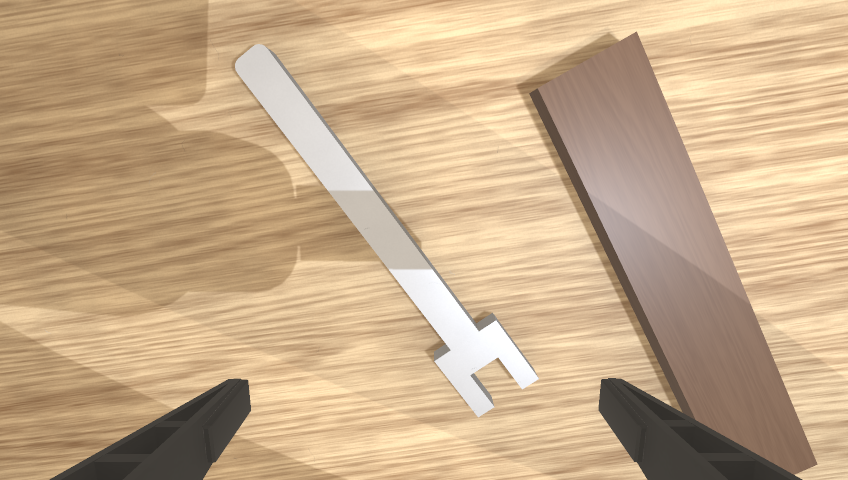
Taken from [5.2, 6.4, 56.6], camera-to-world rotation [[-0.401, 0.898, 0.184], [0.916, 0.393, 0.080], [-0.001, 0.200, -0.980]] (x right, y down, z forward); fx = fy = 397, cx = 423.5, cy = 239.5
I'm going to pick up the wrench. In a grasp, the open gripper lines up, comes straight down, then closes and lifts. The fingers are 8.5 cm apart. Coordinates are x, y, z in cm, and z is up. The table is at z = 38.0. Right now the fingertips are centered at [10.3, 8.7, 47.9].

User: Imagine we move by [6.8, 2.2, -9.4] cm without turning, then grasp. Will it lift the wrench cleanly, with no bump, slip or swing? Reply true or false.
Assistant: false
